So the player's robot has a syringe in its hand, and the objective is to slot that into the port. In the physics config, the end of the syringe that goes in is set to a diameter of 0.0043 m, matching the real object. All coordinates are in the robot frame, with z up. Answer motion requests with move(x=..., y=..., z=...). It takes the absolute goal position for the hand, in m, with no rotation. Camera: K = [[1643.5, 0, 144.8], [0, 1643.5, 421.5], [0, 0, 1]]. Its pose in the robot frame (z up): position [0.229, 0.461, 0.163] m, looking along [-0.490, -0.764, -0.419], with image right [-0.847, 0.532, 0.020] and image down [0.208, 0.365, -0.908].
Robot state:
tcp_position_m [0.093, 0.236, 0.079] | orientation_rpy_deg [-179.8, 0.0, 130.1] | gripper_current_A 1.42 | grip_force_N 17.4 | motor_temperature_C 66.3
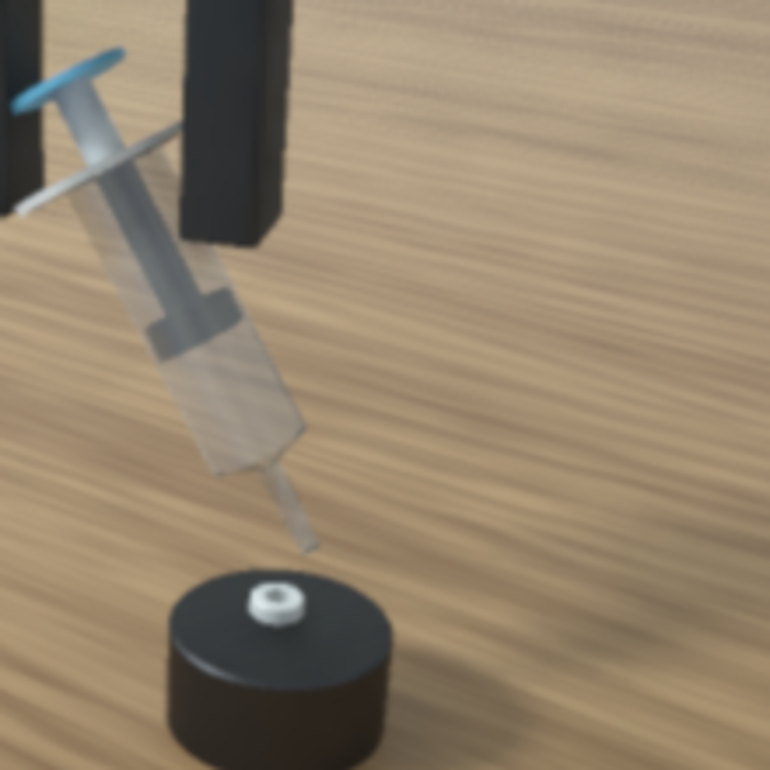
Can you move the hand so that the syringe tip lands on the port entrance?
move(x=0.101, y=0.237, z=0.073)
